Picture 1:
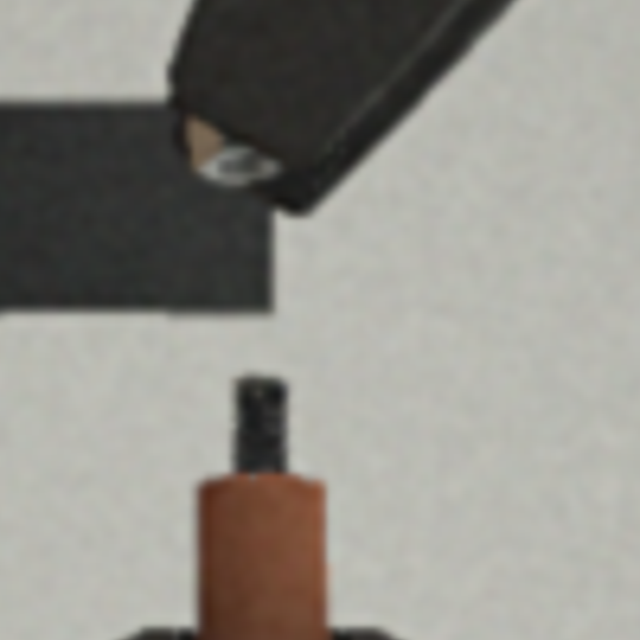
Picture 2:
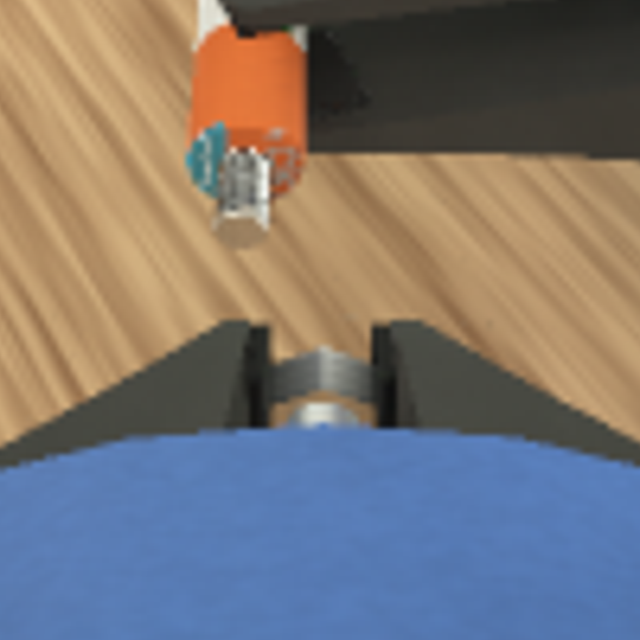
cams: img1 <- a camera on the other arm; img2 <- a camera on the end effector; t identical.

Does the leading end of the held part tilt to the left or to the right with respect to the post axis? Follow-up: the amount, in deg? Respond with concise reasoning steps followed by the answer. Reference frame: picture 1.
Leading end at (251, 164)
10 mm back along its center line: (240, 68)
If it were straight, that would be at (251, 68)
The difference has a component of 11.8 px to the left
At about 10.41 px/mm, that's 11.8 / 10.41 = 1.1 mm
Its tail end leans asin(1.1 / 10) = 6° that way, so its leading end points to the right
=> 6° right
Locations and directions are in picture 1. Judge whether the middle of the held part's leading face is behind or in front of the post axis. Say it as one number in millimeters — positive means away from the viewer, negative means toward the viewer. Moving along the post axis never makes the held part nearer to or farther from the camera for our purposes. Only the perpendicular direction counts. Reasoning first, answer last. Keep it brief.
Picture 1: leading end at (251, 164), post at (261, 380)
Picture 2: leading end at (322, 377), post at (241, 231)
Let g be the gap along the axis, d the offset away from picture 1's camera, and s the offset to the right in picture 1
s ≈ -0.9 mm
In picture 1 it looks 20.5 mm out along the axis: 0.98 g - 0.2 d = 20.5
In picture 2 it looks 8.4 mm across the axis (right is positive): -1.0 d - 0.07 s = 8.4
Solving: g = 19.2 mm, d = -8.3 mm
=> -8.3
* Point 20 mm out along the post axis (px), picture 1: (261, 184)
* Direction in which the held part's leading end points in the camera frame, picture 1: [0.11, 0.99, -0.09]
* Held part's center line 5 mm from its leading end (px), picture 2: (322, 421)
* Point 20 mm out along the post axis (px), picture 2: (235, 378)
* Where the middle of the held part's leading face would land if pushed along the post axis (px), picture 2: (321, 237)
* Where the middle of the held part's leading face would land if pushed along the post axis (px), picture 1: (251, 361)
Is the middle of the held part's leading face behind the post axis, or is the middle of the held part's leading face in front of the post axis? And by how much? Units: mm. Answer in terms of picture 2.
0.6 mm behind
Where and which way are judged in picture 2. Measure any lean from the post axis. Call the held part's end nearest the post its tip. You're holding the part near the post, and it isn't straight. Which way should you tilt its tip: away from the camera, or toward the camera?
away
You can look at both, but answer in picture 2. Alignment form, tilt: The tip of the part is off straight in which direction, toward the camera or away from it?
The tip is off straight by 7° toward the camera.
